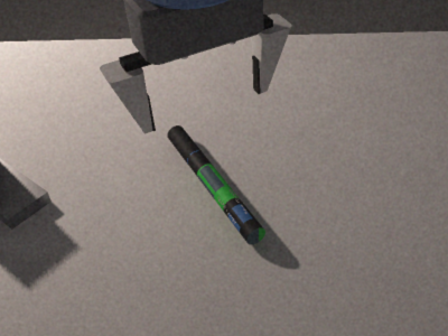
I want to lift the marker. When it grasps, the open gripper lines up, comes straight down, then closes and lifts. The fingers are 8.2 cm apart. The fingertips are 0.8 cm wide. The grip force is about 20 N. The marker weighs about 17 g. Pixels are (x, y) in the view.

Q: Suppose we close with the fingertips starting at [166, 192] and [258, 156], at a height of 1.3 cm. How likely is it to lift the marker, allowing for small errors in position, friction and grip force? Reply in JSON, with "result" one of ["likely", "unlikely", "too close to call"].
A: {"result": "too close to call"}
